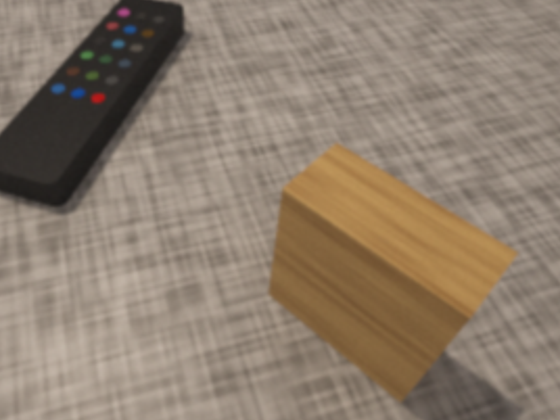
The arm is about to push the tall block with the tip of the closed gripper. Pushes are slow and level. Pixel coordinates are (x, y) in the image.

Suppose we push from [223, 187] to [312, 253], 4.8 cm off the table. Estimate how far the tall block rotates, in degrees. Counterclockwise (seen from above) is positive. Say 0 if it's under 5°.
6
